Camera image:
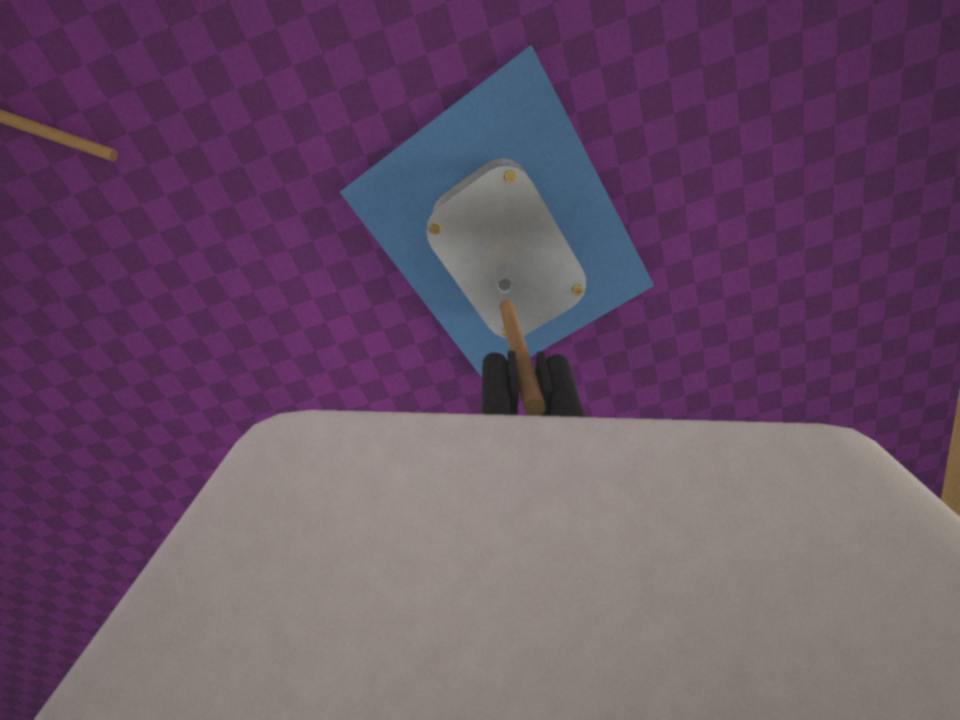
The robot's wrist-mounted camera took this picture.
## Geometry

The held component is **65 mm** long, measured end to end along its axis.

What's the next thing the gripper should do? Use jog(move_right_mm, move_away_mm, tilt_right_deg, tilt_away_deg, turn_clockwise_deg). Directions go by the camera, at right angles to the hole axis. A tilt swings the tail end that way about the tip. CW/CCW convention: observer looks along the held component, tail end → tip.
jog(0.6, 1.4, -3, 1, 0)
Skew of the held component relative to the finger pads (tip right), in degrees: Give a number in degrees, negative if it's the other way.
-4
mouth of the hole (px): (504, 285)
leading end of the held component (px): (506, 306)
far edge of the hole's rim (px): (505, 291)
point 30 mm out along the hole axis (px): (509, 315)
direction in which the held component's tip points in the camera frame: [-0.06, -0.46, 0.89]
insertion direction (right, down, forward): [-0.01, -0.48, 0.88]
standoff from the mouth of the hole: 25.0 mm
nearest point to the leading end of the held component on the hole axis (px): (508, 309)
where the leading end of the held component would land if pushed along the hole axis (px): (502, 282)
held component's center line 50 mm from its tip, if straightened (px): (517, 379)
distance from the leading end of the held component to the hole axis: 1.5 mm
